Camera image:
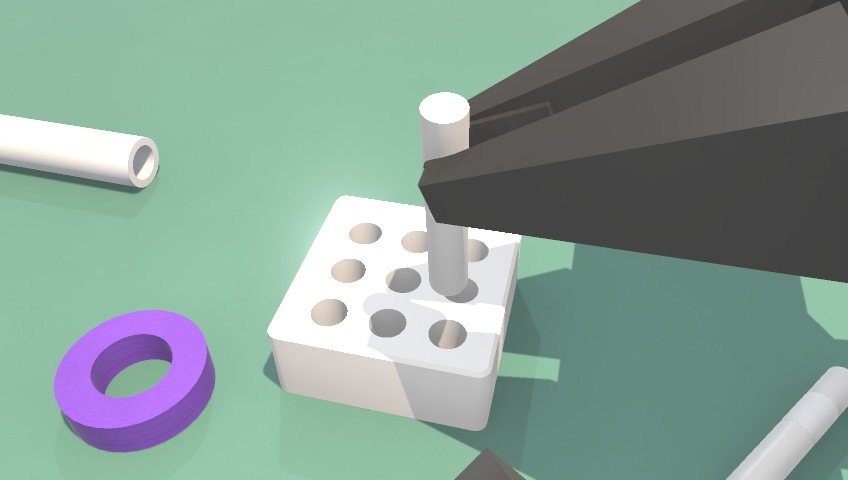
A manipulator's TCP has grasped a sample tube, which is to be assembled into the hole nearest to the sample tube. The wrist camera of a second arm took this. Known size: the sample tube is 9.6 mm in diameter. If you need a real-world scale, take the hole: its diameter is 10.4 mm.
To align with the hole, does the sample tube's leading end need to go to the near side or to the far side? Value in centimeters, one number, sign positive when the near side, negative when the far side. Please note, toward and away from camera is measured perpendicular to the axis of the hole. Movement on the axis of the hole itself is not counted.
0.00

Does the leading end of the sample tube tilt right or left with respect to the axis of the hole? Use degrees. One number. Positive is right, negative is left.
1

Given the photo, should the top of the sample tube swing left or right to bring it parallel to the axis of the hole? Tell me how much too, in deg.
1° right

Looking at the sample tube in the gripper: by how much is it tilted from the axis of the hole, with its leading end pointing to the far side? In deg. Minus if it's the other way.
6

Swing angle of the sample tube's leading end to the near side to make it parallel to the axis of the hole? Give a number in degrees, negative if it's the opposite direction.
6

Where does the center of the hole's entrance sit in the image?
(447, 333)

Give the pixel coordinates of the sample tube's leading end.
(448, 282)

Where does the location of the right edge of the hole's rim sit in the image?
(466, 334)

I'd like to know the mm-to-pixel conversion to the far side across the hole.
2.9

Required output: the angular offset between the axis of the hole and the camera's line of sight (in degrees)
40

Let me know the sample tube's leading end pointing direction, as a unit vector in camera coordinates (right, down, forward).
[0.04, 0.66, 0.75]

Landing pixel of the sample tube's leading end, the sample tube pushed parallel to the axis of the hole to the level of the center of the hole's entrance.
(447, 333)

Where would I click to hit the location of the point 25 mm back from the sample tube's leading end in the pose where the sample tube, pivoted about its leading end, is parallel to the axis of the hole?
(449, 205)
